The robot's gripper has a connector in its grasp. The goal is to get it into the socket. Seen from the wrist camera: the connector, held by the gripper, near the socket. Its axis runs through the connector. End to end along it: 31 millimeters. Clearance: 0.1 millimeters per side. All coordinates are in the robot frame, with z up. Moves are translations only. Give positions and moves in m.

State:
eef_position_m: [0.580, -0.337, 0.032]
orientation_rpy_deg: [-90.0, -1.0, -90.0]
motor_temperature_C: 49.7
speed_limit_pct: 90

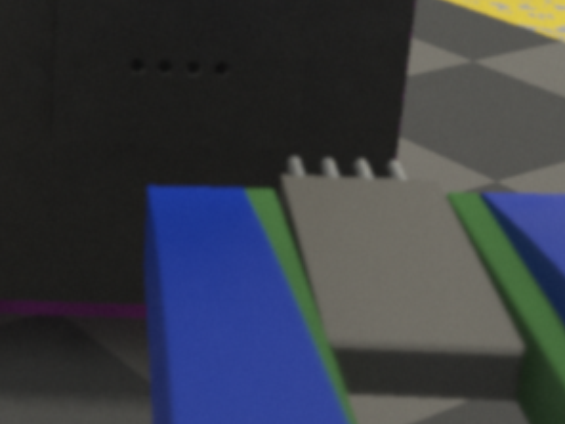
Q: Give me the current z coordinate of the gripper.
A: 0.032 m
